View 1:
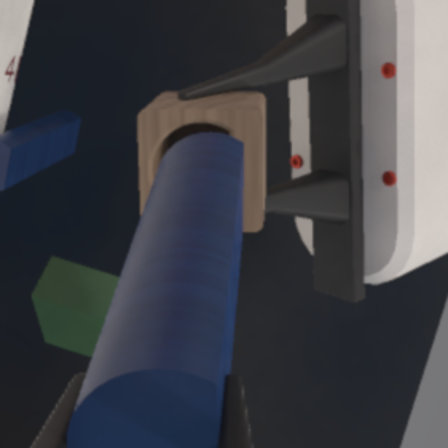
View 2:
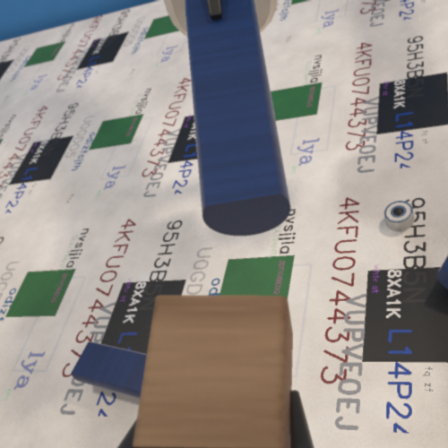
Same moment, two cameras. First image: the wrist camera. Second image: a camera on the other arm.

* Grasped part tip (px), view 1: (211, 185)
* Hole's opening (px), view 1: (201, 171)
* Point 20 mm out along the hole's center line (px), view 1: (193, 189)
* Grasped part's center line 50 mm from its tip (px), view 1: (190, 302)
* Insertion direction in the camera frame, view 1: [0.02, -0.22, 0.98]
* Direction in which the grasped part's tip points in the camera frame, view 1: [0.02, -0.38, 0.92]
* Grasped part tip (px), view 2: (247, 213)
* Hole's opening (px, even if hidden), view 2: (230, 318)
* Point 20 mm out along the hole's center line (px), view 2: (236, 249)
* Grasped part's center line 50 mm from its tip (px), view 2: (230, 82)
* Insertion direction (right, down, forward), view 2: [-0.02, 0.90, -0.43]
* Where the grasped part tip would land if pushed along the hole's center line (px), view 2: (239, 311)
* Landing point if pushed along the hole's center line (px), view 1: (220, 159)

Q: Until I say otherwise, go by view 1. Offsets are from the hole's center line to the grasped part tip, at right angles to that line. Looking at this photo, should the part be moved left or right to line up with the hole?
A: It should be moved left.

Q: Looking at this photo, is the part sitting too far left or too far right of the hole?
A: It's sitting too far right.

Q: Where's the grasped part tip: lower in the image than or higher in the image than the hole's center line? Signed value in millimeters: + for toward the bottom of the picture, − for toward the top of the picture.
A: -3.1

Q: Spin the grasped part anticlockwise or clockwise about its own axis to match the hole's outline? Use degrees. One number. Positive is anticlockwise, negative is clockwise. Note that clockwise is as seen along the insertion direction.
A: +1

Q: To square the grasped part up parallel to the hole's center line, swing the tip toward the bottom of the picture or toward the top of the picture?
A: Down

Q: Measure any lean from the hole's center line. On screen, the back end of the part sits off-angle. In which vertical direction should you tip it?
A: Up

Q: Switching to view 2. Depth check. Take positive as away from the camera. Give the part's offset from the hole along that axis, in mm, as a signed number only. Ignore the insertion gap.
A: -5.4

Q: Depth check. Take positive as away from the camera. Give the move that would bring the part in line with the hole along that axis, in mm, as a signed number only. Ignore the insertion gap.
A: +5.4
